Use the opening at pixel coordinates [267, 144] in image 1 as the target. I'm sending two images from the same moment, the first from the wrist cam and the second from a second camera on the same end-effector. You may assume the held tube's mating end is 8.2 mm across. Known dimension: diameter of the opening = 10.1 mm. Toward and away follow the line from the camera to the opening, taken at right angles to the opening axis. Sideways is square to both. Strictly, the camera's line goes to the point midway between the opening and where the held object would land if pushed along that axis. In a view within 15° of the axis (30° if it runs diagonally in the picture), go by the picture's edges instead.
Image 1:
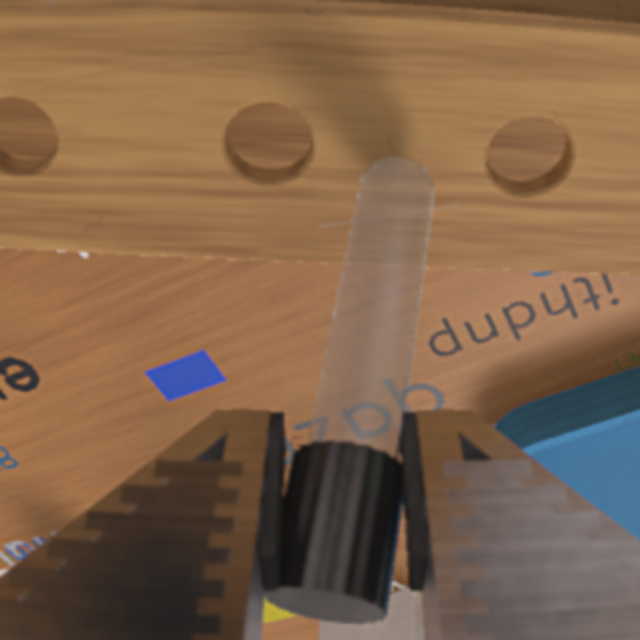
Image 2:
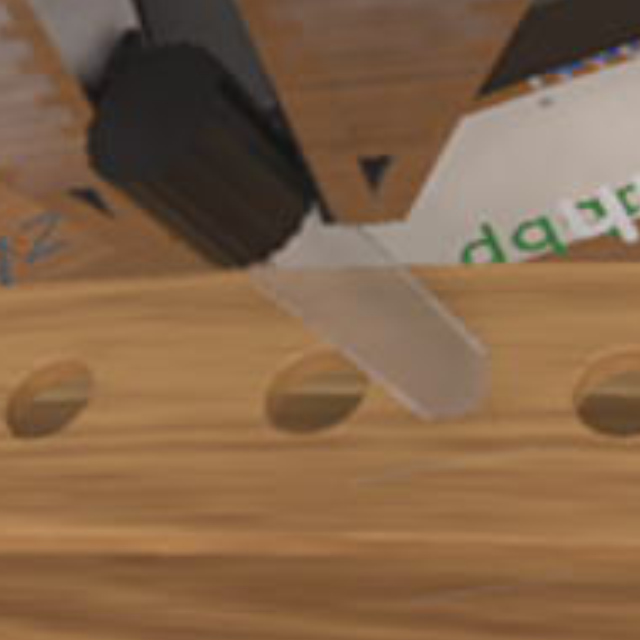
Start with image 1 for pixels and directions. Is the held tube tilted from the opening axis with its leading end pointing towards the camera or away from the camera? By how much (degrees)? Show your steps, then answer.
Leading end at (398, 181)
30 mm back along its center line: (357, 423)
If it were straight, that would be at (417, 362)
The difference has a component of 75.2 px away from the camera
At about 8.35 px/mm, that's 75.2 / 8.35 = 9.0 mm
Its rear end leans asin(9.0 / 30) = 17° that way, so its leading end points towards the camera
=> 17° towards

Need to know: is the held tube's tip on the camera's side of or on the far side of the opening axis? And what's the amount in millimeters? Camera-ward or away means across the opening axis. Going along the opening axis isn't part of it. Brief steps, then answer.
Image 1: leading end at (398, 181), opening at (267, 144)
Image 2: leading end at (450, 380), opening at (314, 388)
Let g be the gap along the axis, d the offset away from image 1's camera, and s the offset to the right in image 1
s ≈ 14.6 mm
In image 1 it looks 1.7 mm out along the axis: 0.47 g + 0.87 d - 0.14 s = 1.7
In image 2 it looks -4.5 mm out along the axis: 0.69 g - 0.61 d - 0.38 s = -4.5
Solving: g = 3.6 mm, d = 2.4 mm
=> 2.4 mm to the far side

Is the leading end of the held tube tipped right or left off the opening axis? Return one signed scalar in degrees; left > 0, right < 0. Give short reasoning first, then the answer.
Leading end at (398, 181)
30 mm back along its center line: (357, 423)
If it were straight, that would be at (417, 362)
The difference has a component of 53.1 px left
At about 11.56 px/mm, that's 53.1 / 11.56 = 4.6 mm
Its rear end leans asin(4.6 / 30) = 9° that way, so its leading end points right
=> -9
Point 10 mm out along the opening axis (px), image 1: (260, 189)
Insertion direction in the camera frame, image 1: [0.00, -0.54, 0.84]
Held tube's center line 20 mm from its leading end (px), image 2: (347, 287)
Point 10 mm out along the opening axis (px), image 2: (283, 318)
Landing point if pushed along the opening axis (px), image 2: (459, 405)
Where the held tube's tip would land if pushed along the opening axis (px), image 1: (396, 165)
